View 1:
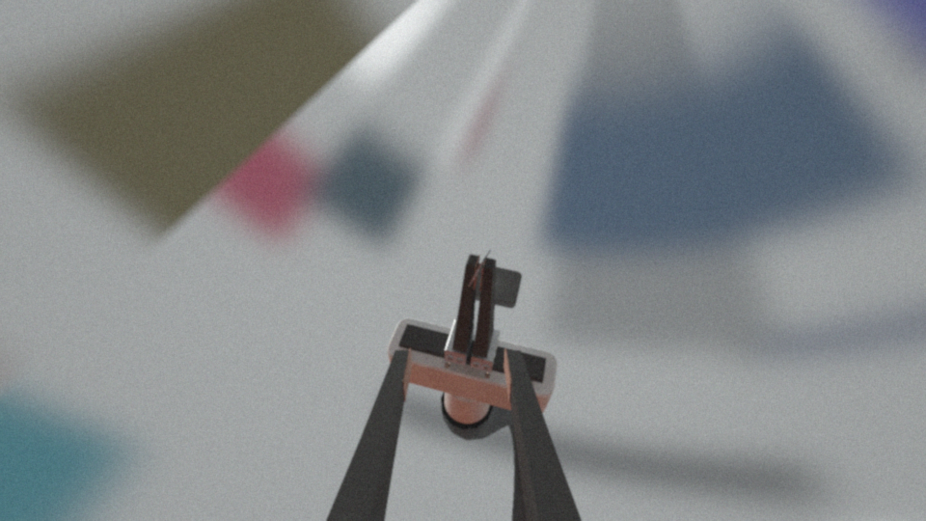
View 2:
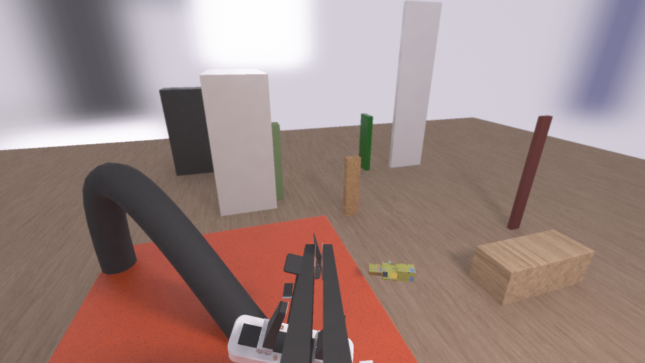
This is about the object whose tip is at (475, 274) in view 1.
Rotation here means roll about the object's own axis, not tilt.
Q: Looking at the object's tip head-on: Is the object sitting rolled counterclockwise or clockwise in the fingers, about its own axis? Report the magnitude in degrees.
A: 17.6 degrees clockwise
